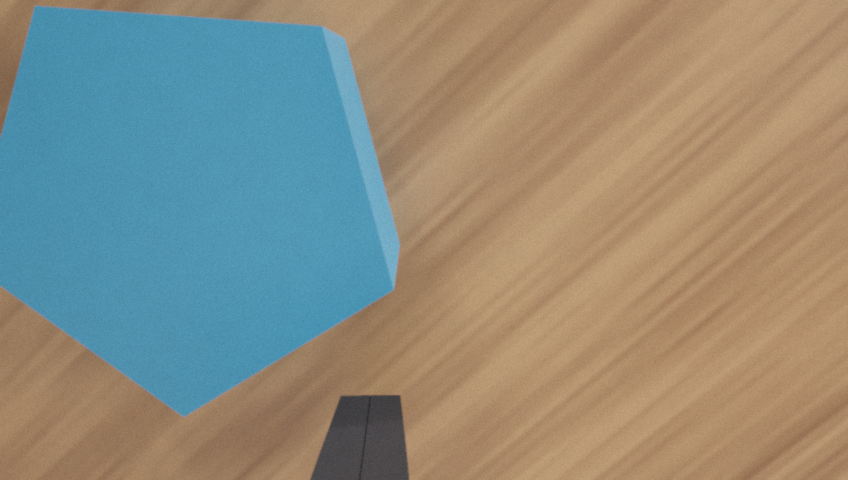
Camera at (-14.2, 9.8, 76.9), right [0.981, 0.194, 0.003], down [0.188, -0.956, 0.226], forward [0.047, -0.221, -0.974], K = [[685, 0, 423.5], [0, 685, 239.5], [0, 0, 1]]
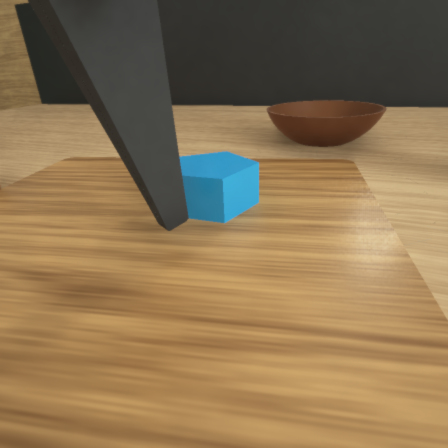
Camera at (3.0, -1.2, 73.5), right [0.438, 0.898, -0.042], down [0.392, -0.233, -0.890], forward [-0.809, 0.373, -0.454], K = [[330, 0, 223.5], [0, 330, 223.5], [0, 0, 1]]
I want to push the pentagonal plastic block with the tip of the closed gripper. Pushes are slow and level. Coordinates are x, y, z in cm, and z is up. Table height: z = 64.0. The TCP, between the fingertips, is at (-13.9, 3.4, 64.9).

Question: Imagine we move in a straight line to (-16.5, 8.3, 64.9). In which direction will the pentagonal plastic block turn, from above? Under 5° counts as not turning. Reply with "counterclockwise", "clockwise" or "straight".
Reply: counterclockwise
